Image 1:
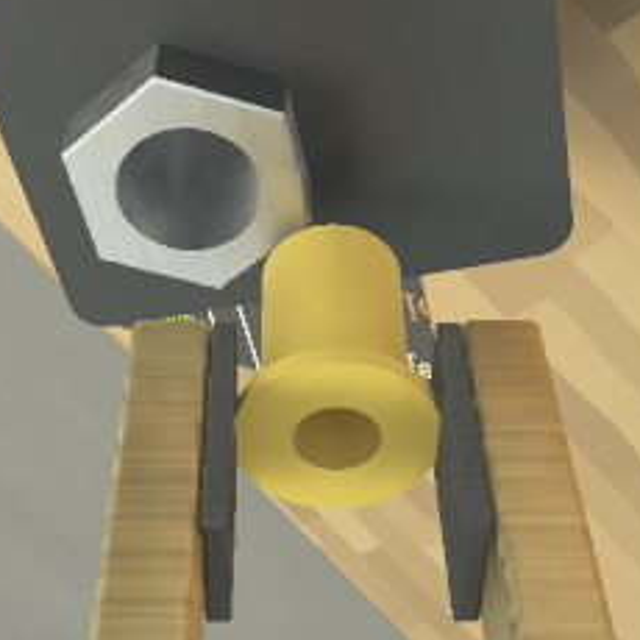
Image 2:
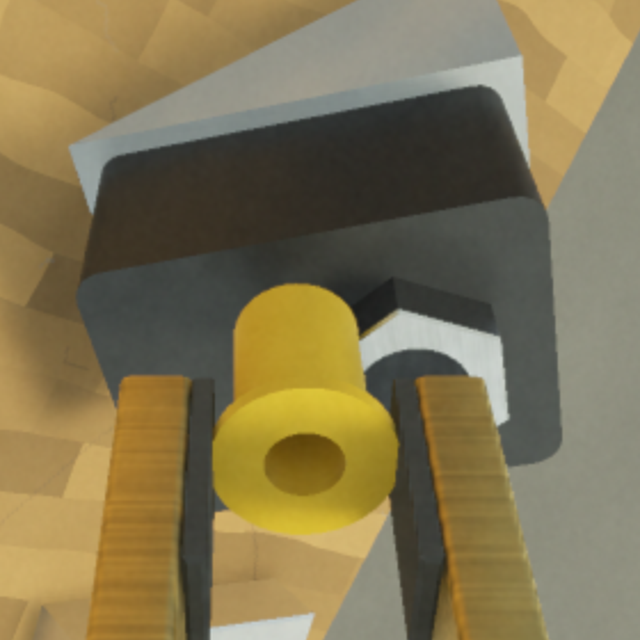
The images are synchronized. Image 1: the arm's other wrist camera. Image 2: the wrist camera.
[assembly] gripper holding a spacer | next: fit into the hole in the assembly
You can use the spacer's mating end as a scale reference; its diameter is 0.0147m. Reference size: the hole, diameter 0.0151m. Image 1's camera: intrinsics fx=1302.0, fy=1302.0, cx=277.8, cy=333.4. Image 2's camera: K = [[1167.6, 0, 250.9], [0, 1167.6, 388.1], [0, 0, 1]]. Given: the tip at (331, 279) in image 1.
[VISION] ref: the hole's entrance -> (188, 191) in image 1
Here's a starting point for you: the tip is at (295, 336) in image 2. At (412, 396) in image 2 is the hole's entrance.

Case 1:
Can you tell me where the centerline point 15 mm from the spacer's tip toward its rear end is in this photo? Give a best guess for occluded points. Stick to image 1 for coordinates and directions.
(334, 376)

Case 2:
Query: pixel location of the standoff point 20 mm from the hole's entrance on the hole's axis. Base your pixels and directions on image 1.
(176, 314)

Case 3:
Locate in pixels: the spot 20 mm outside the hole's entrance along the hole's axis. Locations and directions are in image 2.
(432, 509)

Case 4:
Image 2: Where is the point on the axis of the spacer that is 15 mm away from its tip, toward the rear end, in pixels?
(301, 414)

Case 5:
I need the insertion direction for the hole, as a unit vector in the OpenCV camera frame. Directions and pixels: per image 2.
[0.00, -0.63, 0.78]

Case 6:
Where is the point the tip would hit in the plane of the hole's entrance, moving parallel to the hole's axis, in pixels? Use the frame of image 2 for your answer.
(295, 330)

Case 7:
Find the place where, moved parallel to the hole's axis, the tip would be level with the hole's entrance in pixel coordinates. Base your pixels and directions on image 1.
(331, 271)

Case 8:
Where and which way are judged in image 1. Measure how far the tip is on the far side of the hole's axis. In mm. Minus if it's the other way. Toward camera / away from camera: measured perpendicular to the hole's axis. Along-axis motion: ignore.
+9.9

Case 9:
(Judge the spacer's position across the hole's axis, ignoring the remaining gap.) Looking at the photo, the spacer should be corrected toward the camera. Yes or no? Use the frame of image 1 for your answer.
Yes

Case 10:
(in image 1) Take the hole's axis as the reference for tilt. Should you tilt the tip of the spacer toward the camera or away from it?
away

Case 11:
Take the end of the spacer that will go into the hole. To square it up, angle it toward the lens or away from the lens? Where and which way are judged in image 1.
Away from the lens
